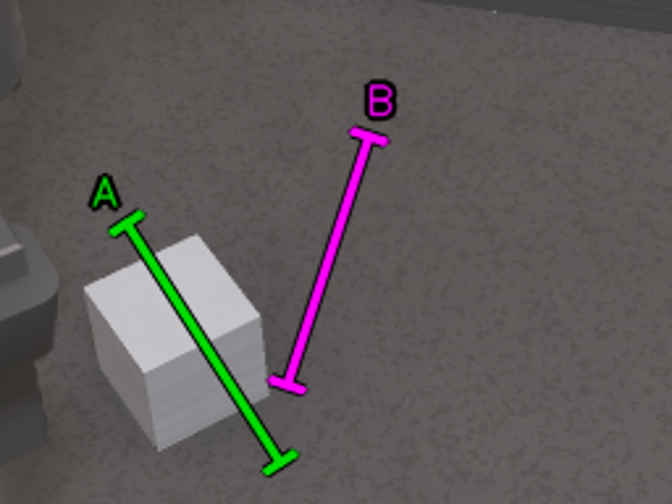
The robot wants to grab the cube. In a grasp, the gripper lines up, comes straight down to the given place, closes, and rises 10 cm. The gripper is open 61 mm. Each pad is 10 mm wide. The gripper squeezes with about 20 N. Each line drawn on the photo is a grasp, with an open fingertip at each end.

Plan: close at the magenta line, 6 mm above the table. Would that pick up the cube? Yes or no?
No
